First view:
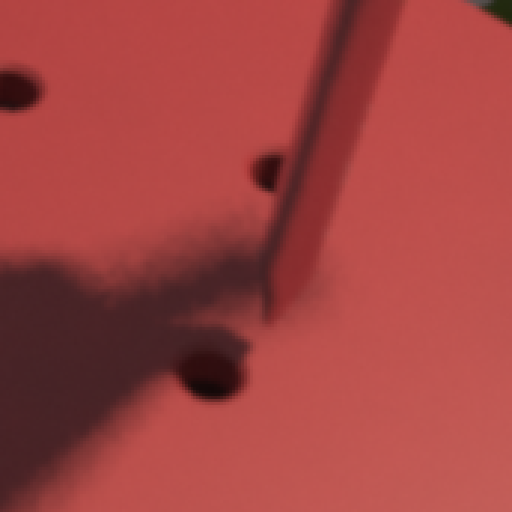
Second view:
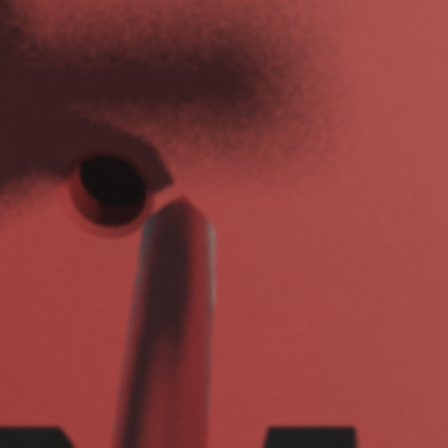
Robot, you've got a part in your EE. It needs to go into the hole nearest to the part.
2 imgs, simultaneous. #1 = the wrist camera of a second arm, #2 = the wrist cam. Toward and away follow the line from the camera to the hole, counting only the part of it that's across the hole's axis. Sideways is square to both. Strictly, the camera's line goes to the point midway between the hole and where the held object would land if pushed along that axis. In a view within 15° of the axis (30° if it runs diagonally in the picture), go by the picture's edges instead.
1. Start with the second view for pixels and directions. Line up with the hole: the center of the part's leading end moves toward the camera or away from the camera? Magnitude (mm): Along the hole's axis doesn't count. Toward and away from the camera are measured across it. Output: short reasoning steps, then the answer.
The second view: tip at (182, 199), hole at (106, 194)
The first view: tip at (268, 324), hole at (210, 371)
Let g be the gap along the axis, d the offset away from the second view's camera, and s the offset to the right in the second view
s ≈ 5.5 mm
In the second view it looks -2.1 mm out along the axis: 0.4 g + 0.92 d - 0.05 s = -2.1
In the first view it looks 5.4 mm out along the axis: 0.64 g - 0.75 d + 0.2 s = 5.4
Solving: g = 2.9 mm, d = -3.2 mm
Answer: Away, 3.2 mm

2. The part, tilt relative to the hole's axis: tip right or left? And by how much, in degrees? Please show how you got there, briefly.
Tip at (182, 199)
30 mm back along its center line: (166, 373)
If it were straight, that would be at (125, 375)
The difference has a component of 37.4 px right
At about 16.31 px/mm, that's 37.4 / 16.31 = 2.3 mm
Its back end leans asin(2.3 / 30) = 4° that way, so its tip points left
Answer: Left, 4°
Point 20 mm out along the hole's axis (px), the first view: (237, 220)
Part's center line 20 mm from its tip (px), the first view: (317, 163)
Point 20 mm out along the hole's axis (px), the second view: (61, 300)
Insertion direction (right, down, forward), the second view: [-0.06, -0.49, 0.87]
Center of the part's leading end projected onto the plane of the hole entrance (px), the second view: (186, 185)
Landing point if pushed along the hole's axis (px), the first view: (263, 344)
